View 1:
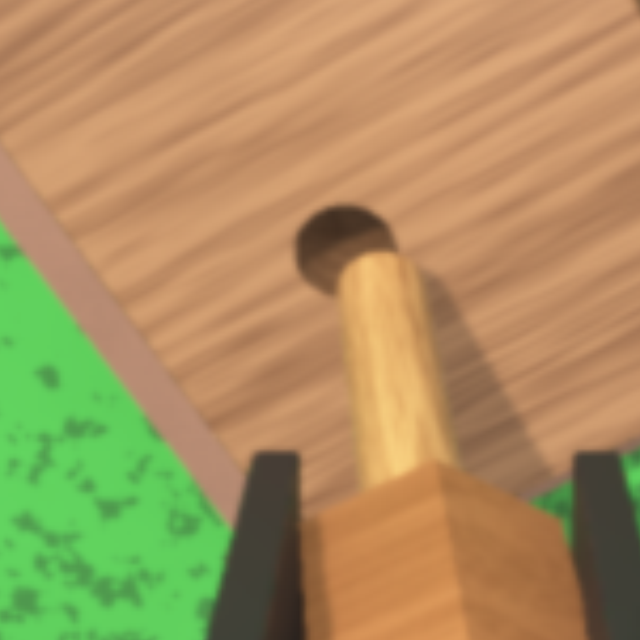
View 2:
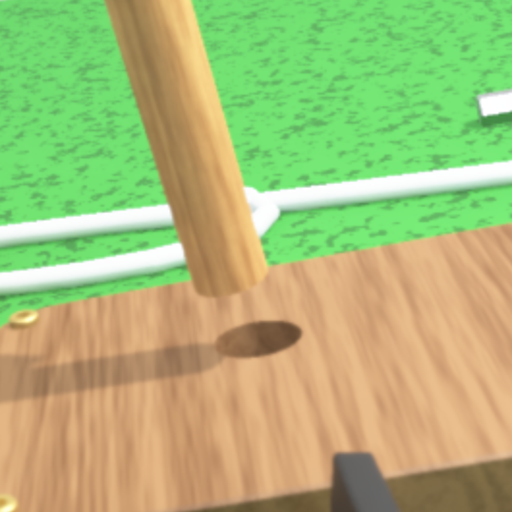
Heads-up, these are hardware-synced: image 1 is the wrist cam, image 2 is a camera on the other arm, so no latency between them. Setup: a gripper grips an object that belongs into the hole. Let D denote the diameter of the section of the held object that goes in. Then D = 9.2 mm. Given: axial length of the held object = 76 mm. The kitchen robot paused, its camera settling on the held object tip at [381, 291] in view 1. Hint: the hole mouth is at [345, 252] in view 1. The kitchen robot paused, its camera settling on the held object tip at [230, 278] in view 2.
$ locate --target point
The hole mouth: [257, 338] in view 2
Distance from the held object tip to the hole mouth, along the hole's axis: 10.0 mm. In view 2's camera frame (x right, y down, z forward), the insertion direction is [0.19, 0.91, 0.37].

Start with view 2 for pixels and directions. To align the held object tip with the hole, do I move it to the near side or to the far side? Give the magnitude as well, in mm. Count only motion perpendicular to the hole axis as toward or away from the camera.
far side, 4 mm
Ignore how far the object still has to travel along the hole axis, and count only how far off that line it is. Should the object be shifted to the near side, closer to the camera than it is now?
No
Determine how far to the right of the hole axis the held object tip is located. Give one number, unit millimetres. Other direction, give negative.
-2
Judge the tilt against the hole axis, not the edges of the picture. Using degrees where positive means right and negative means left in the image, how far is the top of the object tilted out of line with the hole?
-6°
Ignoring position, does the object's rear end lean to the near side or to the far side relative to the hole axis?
near side
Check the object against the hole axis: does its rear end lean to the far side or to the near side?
near side
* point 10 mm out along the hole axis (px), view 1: [341, 292]
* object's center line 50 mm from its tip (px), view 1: [429, 595]
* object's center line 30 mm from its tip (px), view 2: [161, 47]
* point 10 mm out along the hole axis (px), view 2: [245, 265]
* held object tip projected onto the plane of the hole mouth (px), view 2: [243, 352]
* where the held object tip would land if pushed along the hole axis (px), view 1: [383, 252]
